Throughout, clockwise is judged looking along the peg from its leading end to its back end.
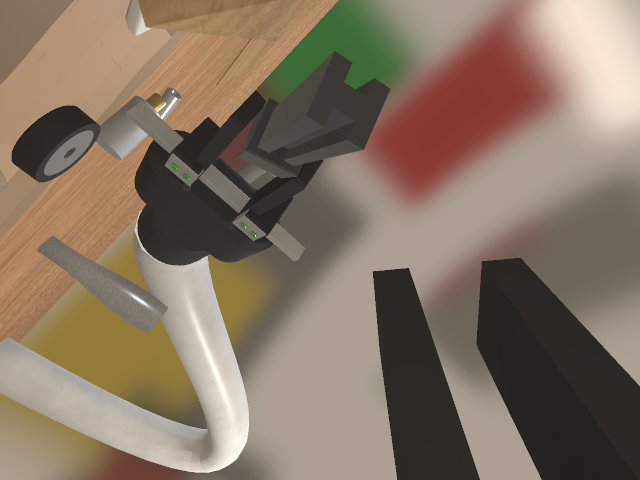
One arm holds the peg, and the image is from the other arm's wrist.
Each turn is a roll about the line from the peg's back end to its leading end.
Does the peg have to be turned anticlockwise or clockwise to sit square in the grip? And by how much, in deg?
18° clockwise
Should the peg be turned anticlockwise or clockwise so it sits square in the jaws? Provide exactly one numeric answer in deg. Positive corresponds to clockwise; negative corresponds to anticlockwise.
18
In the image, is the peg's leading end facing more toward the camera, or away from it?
Toward
